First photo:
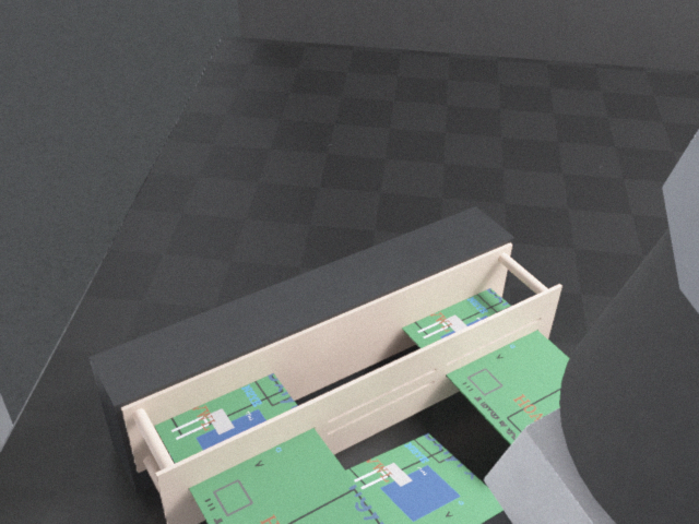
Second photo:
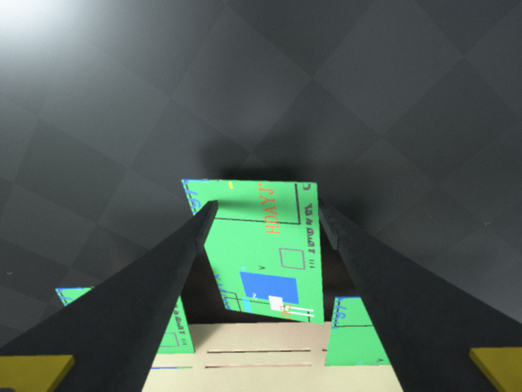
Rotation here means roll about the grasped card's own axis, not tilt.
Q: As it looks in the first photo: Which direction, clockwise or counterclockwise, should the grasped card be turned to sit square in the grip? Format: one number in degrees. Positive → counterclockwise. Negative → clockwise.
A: +16
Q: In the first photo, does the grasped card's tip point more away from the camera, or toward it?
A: away
